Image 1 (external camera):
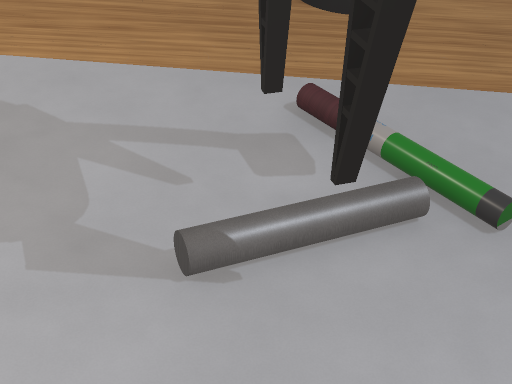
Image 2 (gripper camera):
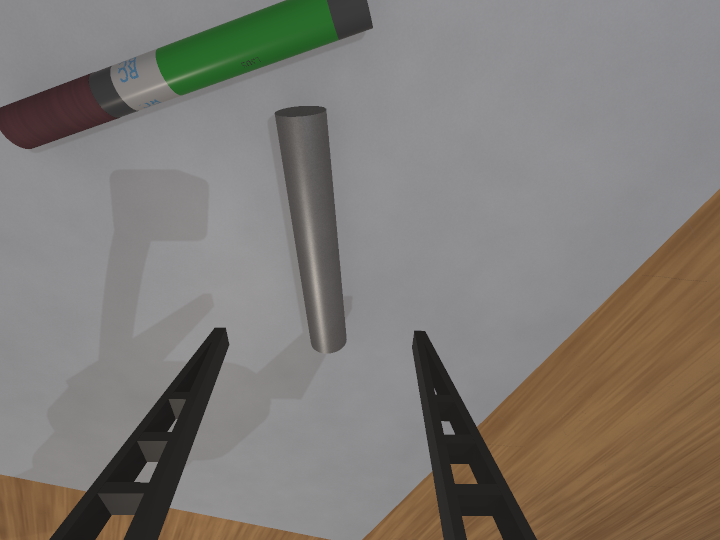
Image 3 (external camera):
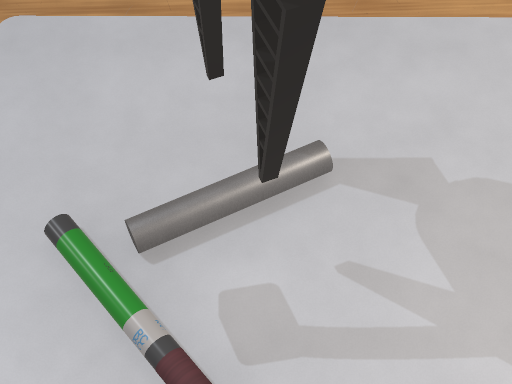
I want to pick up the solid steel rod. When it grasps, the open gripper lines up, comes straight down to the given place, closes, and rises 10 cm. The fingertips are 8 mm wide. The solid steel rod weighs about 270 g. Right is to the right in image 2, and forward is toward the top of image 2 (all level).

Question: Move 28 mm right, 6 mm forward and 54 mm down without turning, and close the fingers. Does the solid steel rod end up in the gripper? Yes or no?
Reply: No

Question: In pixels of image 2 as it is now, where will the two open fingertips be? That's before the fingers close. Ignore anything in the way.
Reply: (316, 245) and (458, 248)

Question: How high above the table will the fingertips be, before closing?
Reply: 6 mm

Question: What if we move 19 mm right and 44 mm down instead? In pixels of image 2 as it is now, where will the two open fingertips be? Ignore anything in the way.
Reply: (296, 268) and (442, 271)

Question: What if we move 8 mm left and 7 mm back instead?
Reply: (209, 351) and (389, 353)

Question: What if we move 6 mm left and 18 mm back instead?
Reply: (221, 370) and (394, 372)

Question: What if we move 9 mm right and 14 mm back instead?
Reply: (259, 363) and (434, 366)
